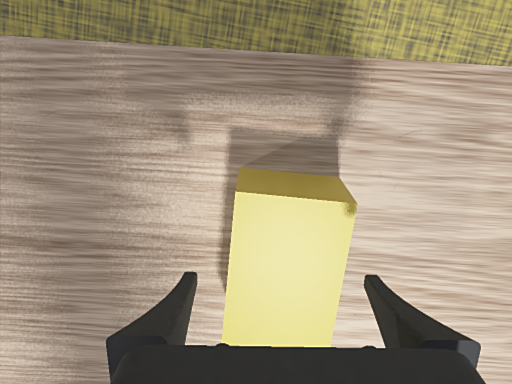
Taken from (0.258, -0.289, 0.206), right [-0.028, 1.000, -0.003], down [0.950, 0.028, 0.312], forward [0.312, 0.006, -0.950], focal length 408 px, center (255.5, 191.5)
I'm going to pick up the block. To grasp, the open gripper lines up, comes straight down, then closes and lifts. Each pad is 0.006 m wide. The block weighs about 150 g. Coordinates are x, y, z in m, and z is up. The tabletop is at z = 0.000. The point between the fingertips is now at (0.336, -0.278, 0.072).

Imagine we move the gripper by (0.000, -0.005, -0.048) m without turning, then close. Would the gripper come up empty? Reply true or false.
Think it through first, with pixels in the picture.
Open fingertips: (201, 227) and (329, 229)
Their height above the table: 0.024 m
Way in: a finger hits the block at (337, 249).
Answer: true

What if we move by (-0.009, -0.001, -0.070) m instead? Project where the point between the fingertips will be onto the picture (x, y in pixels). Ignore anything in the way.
(272, 195)

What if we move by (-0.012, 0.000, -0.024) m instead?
(279, 225)
